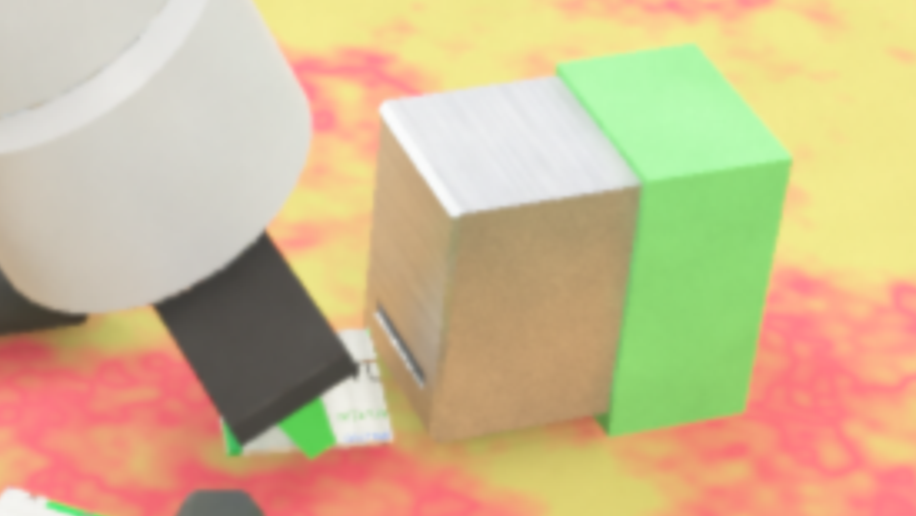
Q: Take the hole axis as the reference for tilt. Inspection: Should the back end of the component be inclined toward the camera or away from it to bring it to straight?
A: The back end should be inclined 3° toward the camera.

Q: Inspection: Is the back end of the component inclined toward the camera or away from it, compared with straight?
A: The back end is inclined 3° away from the camera.

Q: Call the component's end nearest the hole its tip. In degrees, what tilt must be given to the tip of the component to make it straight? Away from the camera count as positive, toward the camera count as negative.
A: +3°

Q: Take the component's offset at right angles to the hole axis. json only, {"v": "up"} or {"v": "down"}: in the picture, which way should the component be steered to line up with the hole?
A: {"v": "up"}

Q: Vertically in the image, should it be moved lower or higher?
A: Higher

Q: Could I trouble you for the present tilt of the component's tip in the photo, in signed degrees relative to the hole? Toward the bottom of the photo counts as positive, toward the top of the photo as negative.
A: +5°

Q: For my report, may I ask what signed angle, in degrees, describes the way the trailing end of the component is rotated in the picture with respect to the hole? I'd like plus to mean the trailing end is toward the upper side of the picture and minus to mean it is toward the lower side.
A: +5°
